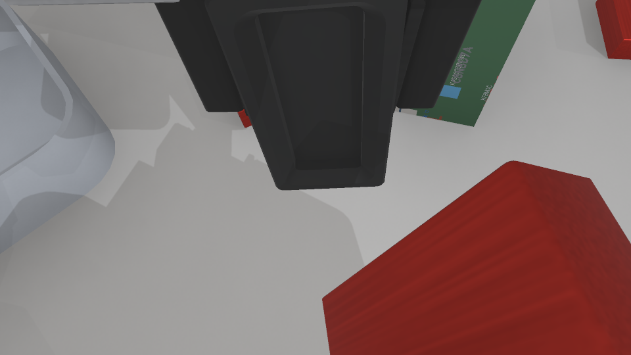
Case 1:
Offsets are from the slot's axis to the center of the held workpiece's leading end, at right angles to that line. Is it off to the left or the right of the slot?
right
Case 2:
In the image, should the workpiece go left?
Yes
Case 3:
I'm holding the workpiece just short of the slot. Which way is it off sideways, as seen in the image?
Right.
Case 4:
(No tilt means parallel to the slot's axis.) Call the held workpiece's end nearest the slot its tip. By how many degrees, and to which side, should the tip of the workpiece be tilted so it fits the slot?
8° to the right
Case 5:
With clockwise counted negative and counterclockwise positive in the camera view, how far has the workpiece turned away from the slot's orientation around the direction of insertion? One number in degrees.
-32°
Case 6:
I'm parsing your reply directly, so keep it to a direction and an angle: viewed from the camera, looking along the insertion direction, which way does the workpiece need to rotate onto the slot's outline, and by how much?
counterclockwise 32°
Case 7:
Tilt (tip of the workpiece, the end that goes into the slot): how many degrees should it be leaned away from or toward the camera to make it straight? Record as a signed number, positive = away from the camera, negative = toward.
-4°
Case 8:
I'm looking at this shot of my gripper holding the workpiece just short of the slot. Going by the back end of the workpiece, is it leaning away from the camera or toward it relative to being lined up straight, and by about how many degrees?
Toward the camera, 4°
